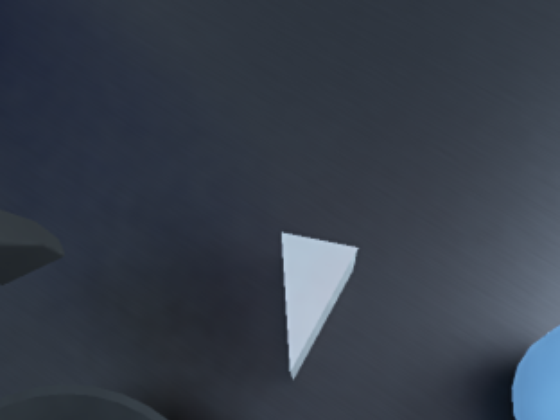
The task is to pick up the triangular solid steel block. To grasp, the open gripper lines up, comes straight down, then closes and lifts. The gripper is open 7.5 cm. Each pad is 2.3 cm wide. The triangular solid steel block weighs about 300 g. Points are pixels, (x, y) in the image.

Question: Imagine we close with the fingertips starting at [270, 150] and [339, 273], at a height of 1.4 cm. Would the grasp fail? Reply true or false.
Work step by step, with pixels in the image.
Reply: Way in: a finger hits the triangular solid steel block at [321, 269].
Answer: true
